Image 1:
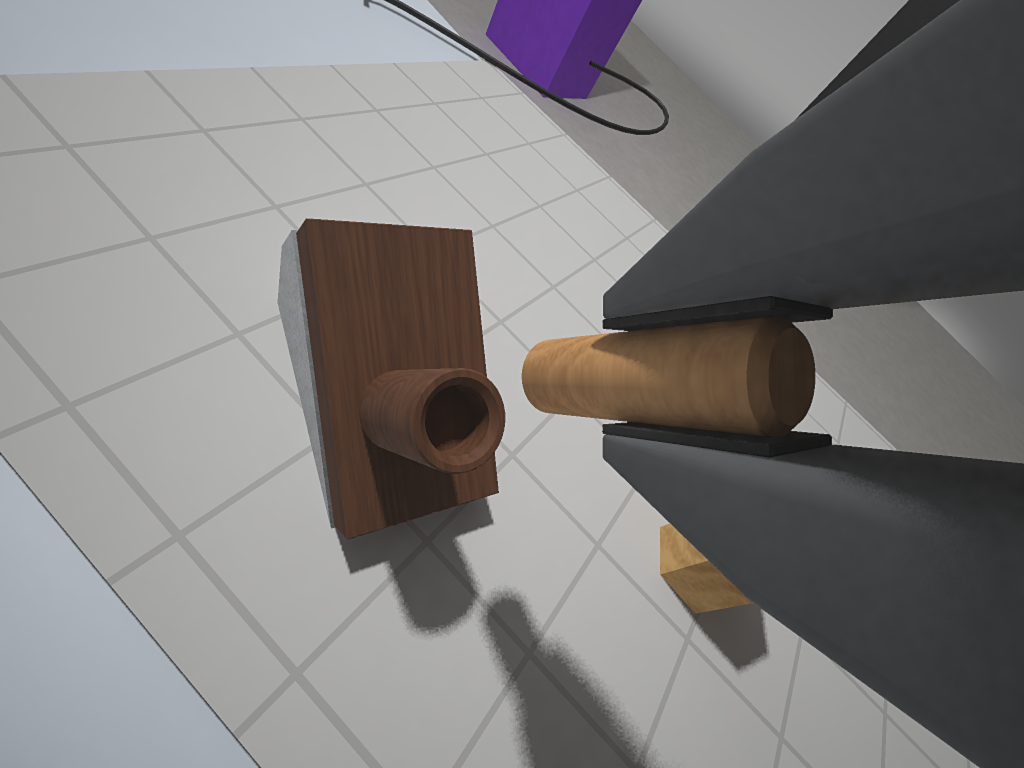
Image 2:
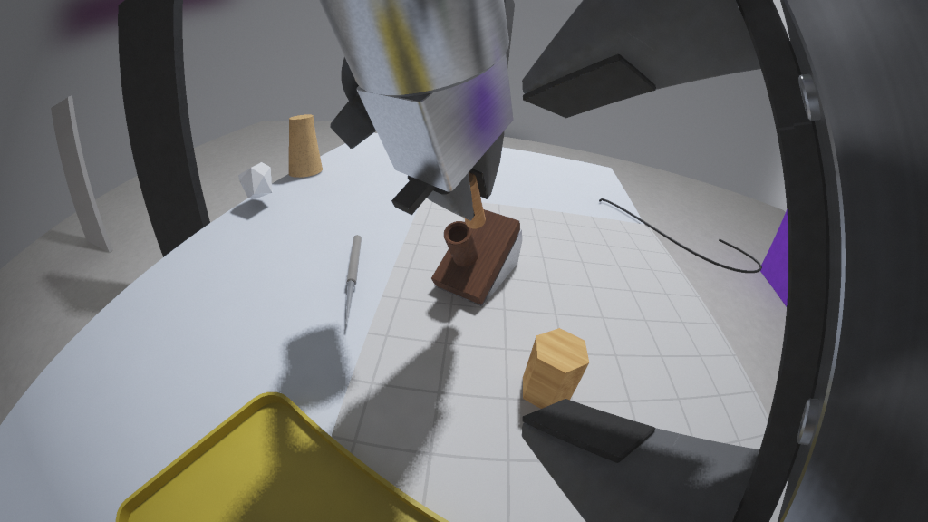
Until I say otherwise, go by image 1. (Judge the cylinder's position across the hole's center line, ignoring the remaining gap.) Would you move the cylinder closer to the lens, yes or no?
Yes

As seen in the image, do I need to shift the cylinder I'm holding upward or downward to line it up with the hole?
downward

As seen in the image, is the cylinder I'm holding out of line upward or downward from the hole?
upward
